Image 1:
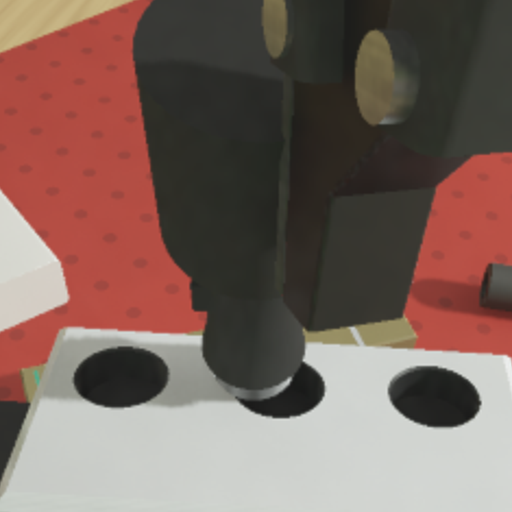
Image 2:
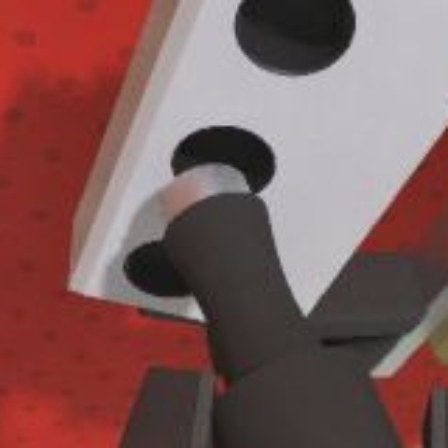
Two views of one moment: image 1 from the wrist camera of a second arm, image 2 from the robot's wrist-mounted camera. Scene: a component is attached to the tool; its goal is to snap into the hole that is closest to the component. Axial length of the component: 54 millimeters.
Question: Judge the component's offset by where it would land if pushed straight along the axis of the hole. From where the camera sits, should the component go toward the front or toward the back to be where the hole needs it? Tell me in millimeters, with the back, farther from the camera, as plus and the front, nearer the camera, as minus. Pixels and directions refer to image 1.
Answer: -2 mm

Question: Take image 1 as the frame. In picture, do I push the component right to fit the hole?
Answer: Yes

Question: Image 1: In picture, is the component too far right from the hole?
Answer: No

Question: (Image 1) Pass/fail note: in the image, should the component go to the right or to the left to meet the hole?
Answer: To the right

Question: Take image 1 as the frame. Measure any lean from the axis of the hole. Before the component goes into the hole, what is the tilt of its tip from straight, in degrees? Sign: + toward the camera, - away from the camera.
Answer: -20°

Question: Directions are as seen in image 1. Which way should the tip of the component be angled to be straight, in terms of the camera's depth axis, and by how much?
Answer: Toward the camera, 20°
